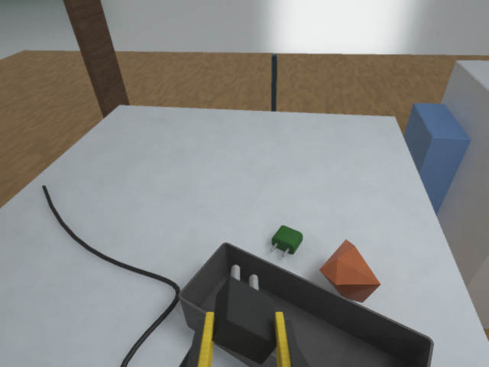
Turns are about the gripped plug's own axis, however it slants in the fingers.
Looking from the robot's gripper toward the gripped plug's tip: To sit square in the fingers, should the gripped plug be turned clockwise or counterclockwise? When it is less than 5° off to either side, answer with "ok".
counterclockwise
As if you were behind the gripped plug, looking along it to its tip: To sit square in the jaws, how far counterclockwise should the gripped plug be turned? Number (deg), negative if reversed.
+32
